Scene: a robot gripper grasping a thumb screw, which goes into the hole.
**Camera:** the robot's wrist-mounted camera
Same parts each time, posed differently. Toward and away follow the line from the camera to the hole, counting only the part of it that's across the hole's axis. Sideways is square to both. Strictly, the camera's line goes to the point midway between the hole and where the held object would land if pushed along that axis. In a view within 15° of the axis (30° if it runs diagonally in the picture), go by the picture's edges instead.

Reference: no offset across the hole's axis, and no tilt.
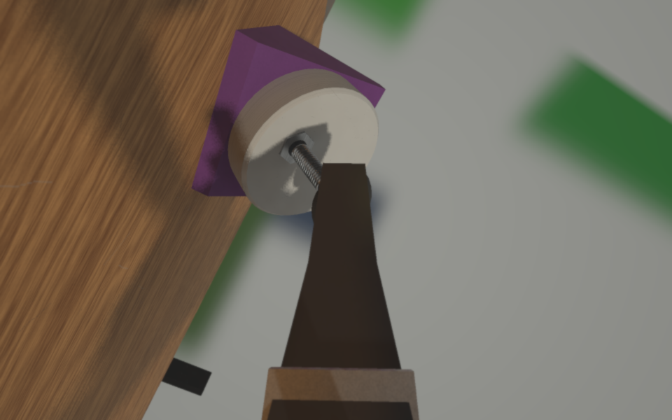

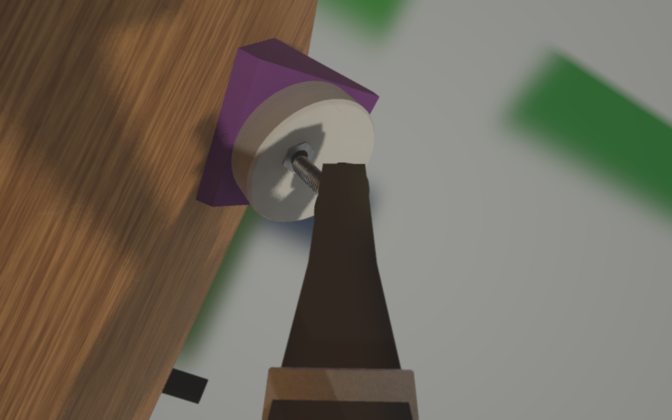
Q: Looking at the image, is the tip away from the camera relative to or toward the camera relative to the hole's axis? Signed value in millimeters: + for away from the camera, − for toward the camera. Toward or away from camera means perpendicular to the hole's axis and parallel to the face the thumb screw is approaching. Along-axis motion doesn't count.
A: -1
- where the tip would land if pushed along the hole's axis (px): [296, 159]

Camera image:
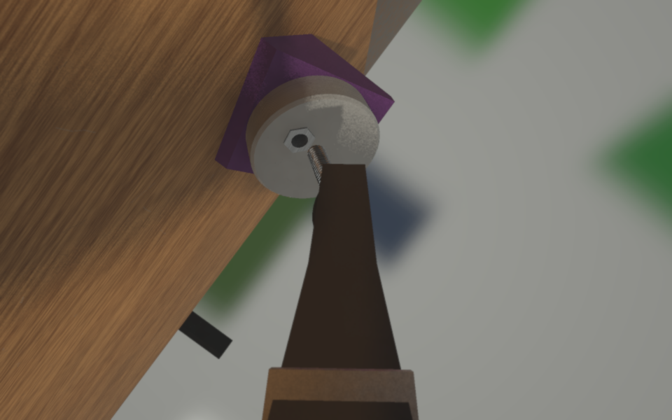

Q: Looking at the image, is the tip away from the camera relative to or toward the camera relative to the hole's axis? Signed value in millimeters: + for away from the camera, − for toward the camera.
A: -12
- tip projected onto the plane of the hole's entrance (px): [304, 121]

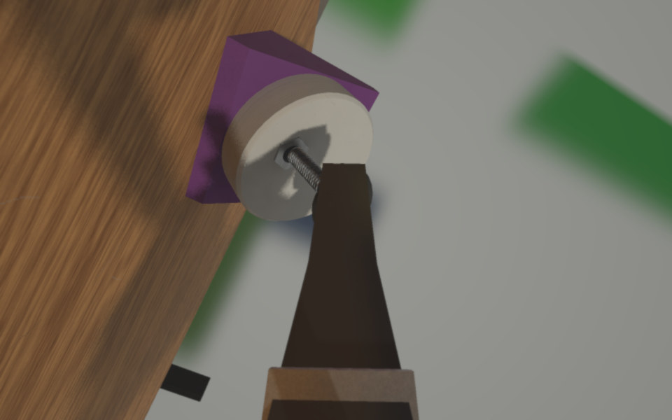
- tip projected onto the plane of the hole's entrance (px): [294, 152]

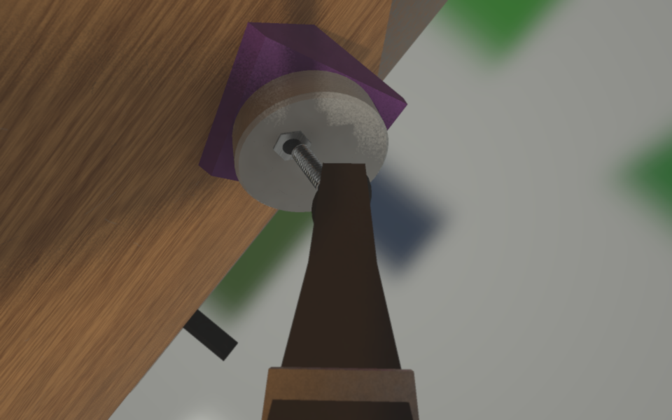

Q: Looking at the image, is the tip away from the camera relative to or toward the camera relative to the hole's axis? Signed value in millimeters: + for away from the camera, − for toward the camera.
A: 1
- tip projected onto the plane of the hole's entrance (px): [298, 146]

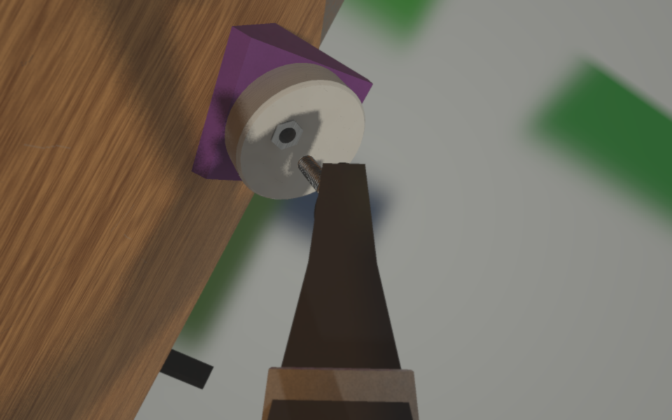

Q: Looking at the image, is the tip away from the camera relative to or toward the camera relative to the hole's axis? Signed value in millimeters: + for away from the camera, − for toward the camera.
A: 2
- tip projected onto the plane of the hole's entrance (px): [288, 138]

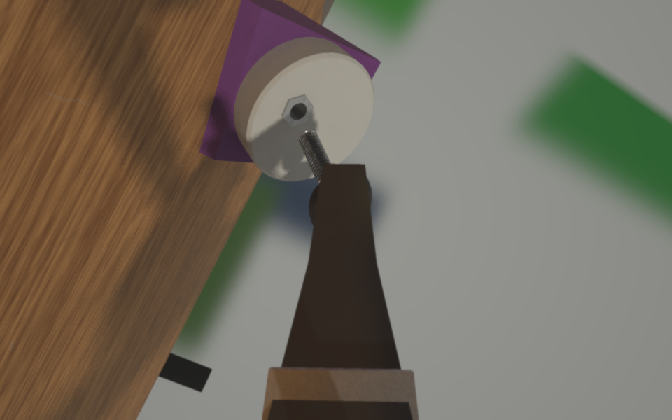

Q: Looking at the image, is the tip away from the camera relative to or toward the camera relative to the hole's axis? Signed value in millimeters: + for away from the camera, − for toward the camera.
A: -8
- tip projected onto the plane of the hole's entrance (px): [283, 107]

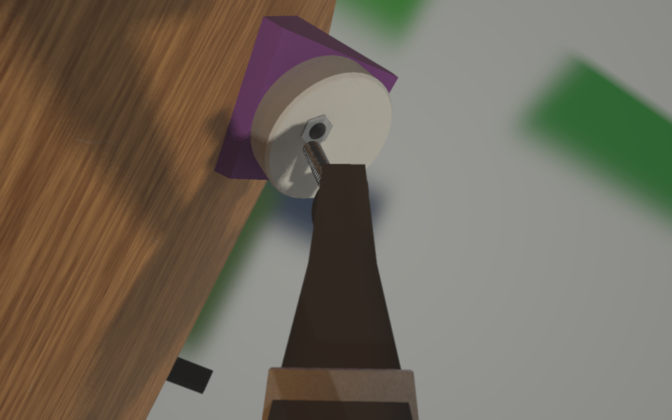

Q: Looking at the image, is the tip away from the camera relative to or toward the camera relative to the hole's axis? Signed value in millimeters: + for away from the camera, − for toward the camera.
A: -4
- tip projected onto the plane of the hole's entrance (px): [302, 136]
